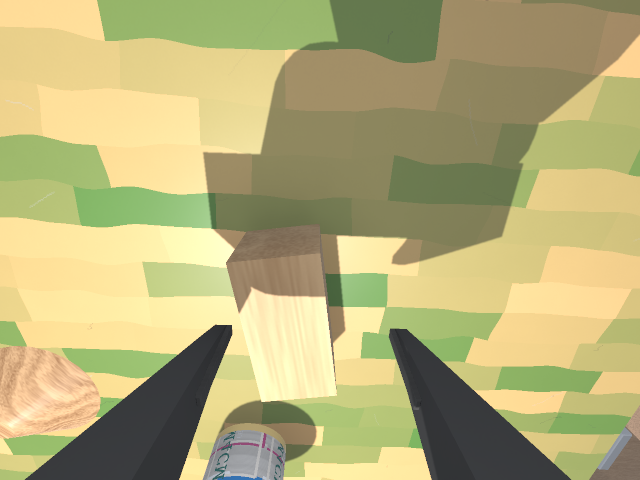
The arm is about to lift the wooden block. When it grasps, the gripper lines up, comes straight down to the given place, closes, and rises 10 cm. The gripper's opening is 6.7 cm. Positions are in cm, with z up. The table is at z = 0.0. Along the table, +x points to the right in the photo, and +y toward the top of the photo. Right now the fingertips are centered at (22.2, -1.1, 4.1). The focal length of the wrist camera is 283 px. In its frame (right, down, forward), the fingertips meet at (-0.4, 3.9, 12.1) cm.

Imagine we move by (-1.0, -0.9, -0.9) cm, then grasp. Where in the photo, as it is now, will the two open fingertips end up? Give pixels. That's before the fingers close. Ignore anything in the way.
(218, 331) and (361, 334)

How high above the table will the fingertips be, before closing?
3.2 cm

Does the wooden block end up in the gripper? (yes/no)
yes

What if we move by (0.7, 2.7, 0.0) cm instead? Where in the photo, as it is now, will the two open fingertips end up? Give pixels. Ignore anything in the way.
(241, 271) and (411, 276)
